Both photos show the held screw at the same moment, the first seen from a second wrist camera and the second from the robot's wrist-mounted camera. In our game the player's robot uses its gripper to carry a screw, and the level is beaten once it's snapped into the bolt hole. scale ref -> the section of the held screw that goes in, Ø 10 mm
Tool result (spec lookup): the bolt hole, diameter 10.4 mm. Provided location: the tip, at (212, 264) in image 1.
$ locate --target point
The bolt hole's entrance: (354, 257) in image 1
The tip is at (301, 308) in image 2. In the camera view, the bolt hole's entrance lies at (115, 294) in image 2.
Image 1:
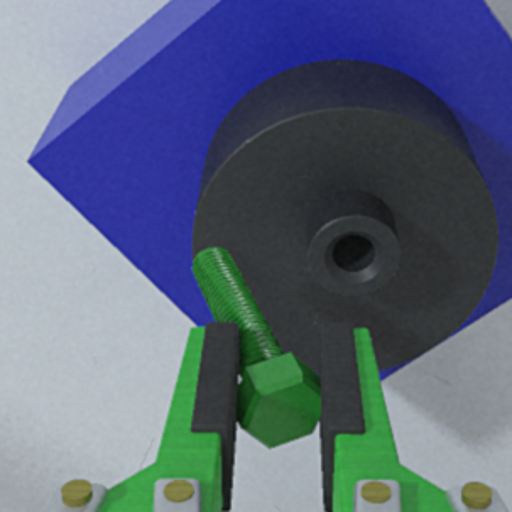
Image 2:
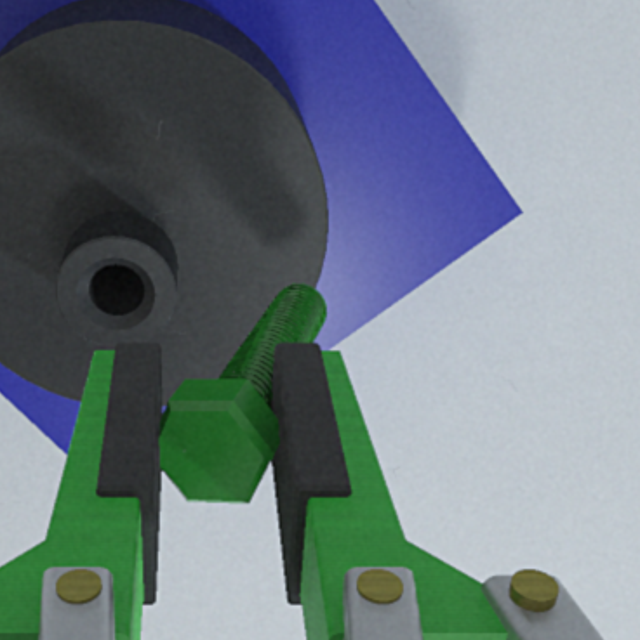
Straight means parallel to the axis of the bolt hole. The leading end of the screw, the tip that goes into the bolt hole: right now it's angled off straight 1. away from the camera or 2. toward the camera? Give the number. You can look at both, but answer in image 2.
1

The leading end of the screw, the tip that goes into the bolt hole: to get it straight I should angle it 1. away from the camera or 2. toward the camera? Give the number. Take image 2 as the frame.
2

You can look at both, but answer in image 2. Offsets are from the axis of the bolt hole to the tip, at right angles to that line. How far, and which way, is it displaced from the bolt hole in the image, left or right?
33.3 mm right

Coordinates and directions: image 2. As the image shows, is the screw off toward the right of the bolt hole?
Yes

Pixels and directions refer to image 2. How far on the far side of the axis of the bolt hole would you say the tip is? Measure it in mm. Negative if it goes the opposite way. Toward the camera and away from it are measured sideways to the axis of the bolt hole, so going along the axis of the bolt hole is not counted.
+1.7

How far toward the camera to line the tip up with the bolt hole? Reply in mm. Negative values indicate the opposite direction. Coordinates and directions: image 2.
+1.7
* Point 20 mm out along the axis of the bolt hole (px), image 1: (359, 303)
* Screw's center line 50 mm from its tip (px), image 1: (279, 399)
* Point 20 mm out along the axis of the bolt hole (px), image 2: (107, 343)
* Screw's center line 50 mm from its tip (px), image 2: (217, 439)
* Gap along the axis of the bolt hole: 4.7 mm
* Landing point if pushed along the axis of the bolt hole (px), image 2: (298, 297)
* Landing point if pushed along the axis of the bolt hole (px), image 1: (213, 254)
